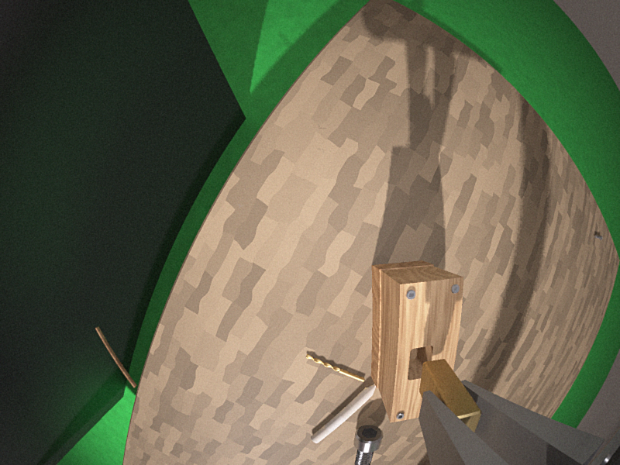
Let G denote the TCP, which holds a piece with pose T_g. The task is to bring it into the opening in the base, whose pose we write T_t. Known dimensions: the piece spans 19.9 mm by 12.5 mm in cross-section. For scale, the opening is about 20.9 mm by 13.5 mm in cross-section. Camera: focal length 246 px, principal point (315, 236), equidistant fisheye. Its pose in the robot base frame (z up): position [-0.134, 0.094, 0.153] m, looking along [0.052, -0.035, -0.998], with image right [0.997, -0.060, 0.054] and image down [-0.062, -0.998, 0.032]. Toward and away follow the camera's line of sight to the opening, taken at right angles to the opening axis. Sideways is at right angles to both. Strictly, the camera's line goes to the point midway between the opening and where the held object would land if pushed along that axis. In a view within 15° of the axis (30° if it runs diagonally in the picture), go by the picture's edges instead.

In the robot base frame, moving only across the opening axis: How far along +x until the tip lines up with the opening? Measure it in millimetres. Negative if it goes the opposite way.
-2.9
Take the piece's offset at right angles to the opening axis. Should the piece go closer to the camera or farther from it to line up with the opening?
Closer
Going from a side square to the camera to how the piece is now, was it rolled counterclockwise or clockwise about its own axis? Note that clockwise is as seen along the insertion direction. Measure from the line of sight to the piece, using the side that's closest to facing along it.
Clockwise
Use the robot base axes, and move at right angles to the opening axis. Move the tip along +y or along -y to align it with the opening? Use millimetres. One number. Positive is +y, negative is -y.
2.1
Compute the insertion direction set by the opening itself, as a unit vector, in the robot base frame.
[0.08, 0.00, -1.00]
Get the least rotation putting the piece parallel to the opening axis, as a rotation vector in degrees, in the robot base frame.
[0, 5, 0]
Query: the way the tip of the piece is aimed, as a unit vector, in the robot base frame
[0.17, -0.01, -0.98]
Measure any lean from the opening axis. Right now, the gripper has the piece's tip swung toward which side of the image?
Right
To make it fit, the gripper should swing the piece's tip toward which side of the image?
Left
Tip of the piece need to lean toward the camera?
Yes
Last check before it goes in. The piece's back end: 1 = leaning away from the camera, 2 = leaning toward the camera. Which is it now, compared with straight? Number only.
2
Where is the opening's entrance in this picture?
(420, 363)
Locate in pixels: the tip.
(432, 375)
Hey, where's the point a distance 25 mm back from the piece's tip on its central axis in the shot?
(447, 404)
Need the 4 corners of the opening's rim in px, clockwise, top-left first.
(410, 349), (433, 345), (429, 376), (407, 380)
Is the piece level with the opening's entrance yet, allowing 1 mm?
No
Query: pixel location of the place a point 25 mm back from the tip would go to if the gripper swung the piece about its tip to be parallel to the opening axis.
(452, 403)
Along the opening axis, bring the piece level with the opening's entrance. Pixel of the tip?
(424, 365)
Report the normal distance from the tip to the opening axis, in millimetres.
3.6 mm
